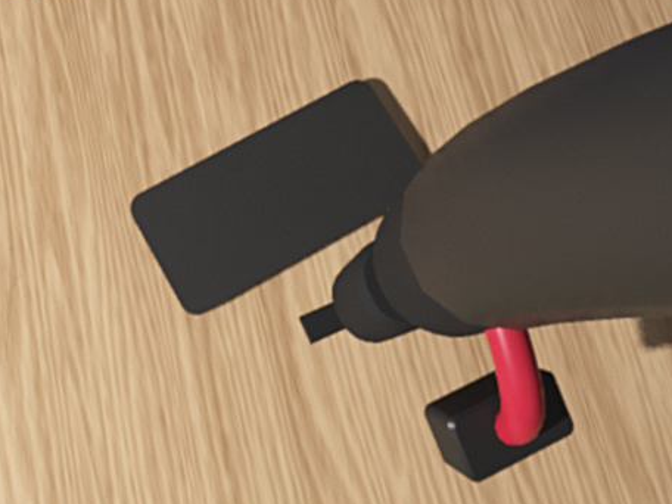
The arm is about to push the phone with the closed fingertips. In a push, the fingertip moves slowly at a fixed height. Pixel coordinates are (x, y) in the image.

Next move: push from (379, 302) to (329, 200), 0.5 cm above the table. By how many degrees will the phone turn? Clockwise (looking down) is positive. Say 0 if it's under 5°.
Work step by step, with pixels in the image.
In the image, it goes mostly up.
The center of mass is at (279, 194).
The push's line passes right of the center of mass.
Pushing up, right of the center of mass, turns it counterclockwise.
Answer: -13
